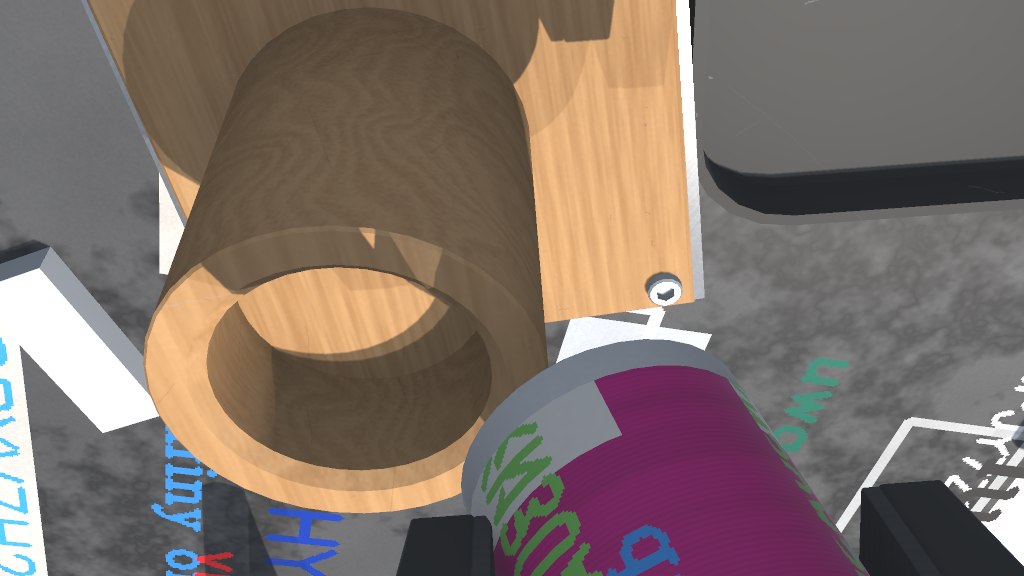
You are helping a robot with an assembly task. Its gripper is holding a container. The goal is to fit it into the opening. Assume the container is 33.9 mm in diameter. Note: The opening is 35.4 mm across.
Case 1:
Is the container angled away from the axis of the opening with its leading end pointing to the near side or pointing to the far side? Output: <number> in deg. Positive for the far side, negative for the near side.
2
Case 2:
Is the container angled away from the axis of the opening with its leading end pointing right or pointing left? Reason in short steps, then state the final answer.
Leading end at [599, 442]
10 mm back along its center line: [631, 508]
If it were straight, that would be at [608, 512]
The difference has a component of 23.7 px right
At about 9.24 px/mm, that's 23.7 / 9.24 = 2.6 mm
Its rear end leans asin(2.6 / 10) = 15° that way, so its leading end points left
=> Left
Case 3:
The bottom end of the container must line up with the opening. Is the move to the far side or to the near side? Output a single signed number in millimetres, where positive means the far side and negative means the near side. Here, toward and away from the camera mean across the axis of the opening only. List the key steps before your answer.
Leading end at [599, 442], opening at [349, 389]
Gap along the axis ≈ 11.1 mm
Pushed straight in, it lands at [590, 374]
Its miss has a component of 14.3 px to the near side
Scale that way ≈ 5.75 px/mm
Offset = 14.3 / 5.75 = 2.5 mm
=> 2.5
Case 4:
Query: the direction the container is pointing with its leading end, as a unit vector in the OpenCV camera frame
[-0.29, -0.59, 0.75]
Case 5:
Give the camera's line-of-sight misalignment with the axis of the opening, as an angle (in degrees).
46
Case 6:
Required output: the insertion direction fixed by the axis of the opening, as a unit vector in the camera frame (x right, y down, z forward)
[-0.03, -0.64, 0.77]
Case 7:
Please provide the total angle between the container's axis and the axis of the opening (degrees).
15
